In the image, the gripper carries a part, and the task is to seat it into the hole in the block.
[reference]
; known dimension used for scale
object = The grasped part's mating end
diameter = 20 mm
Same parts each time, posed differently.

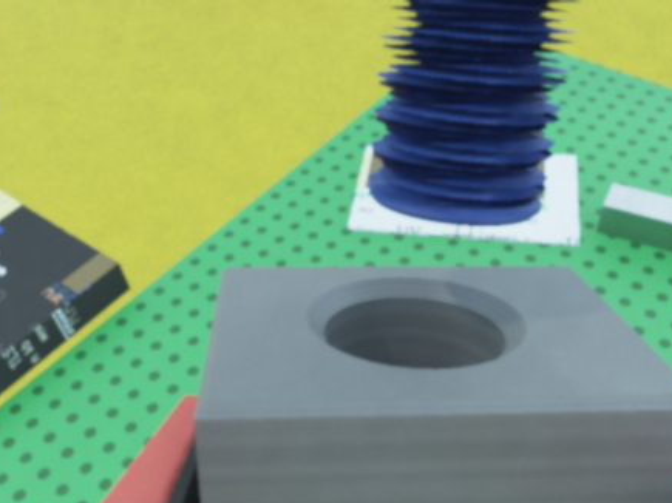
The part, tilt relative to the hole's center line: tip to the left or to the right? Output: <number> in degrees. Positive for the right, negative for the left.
-2

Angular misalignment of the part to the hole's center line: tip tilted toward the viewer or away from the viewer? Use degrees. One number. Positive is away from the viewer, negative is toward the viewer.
-1

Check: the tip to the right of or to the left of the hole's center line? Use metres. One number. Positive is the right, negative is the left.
0.0031

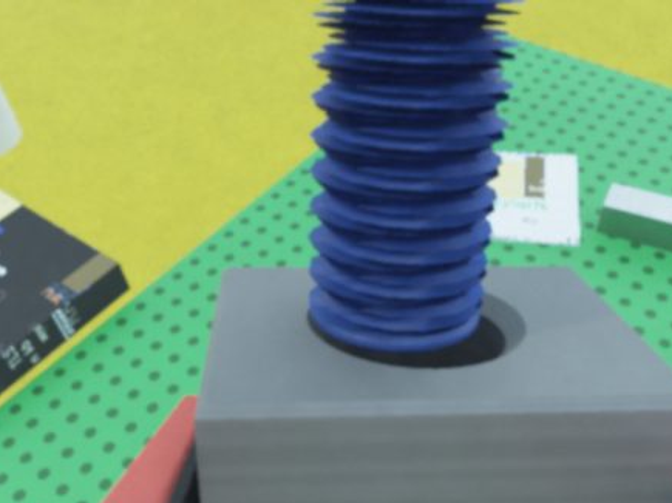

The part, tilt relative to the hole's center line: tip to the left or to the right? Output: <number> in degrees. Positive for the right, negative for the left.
-1

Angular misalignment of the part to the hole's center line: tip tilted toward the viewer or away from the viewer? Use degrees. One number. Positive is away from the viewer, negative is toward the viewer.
1

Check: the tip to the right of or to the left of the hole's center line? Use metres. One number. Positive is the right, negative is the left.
-0.0025

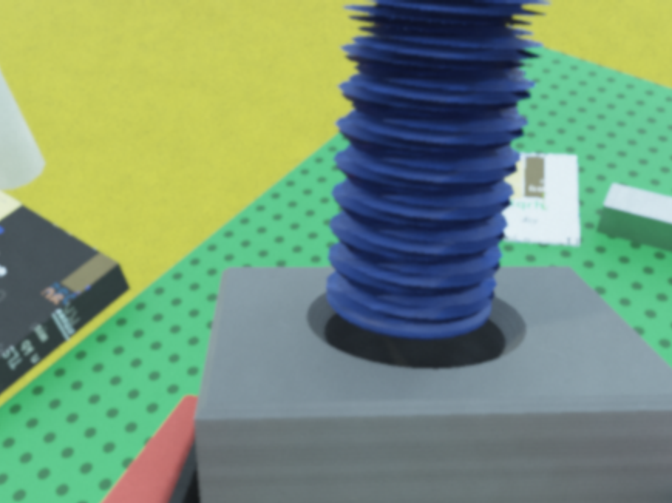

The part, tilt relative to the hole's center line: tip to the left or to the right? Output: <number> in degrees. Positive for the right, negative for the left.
-3

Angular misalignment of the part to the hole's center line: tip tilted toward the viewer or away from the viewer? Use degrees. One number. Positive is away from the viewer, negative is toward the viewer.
1

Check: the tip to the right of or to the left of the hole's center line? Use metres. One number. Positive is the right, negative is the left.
-0.0010

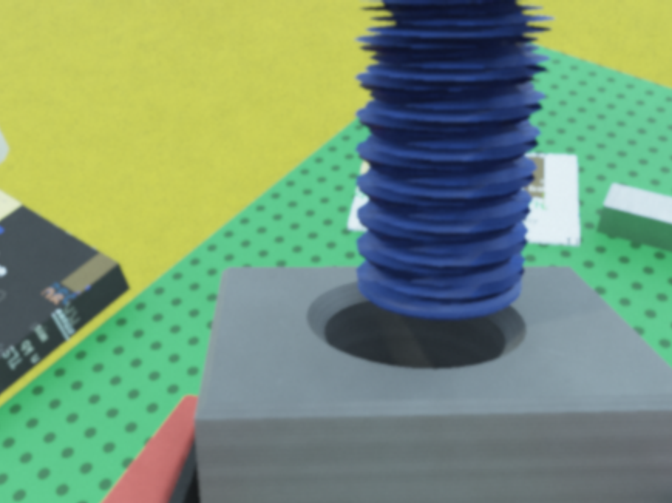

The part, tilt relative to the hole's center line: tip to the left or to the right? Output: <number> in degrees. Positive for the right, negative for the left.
2

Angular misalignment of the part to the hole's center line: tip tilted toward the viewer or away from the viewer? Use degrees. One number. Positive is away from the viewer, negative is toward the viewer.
1

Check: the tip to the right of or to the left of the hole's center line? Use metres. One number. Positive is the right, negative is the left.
0.0023

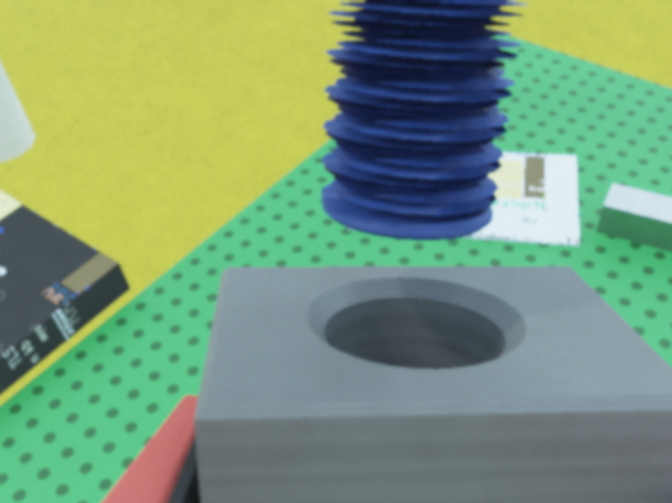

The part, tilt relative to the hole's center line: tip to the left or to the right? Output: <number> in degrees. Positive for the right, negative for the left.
-2

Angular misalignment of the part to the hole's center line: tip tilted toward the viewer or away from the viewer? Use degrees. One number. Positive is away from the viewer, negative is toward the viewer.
1

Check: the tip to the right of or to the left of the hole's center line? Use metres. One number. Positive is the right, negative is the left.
-0.0019

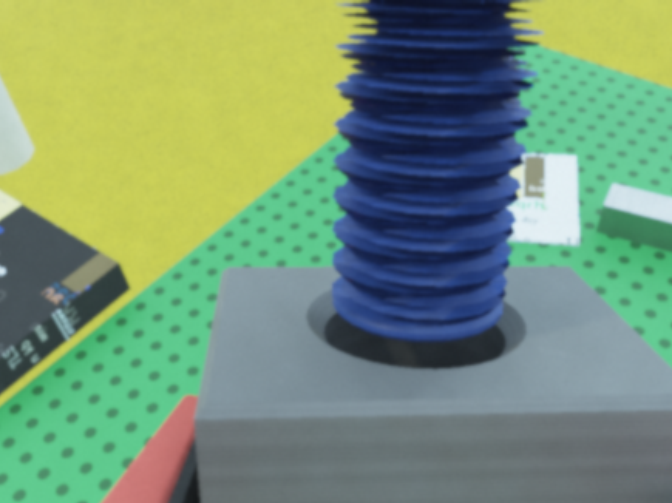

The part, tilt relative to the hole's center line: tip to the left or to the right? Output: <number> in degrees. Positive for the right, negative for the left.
0

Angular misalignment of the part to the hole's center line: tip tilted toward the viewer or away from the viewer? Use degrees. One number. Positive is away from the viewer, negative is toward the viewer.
0

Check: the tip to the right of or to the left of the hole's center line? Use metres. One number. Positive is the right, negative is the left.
0.0000
